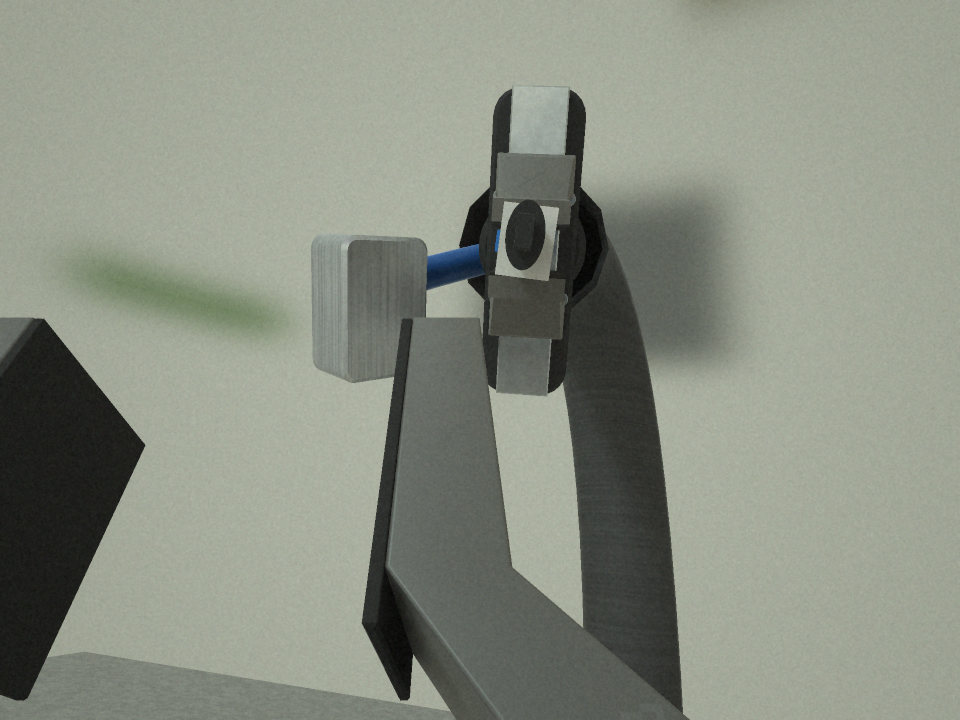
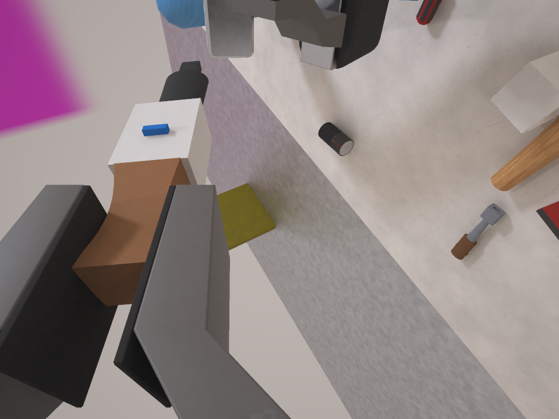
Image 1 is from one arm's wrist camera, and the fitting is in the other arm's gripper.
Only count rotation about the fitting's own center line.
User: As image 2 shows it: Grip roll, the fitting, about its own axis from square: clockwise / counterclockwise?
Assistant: counterclockwise

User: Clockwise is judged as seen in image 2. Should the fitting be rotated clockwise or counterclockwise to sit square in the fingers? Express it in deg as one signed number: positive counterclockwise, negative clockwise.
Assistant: -4.3
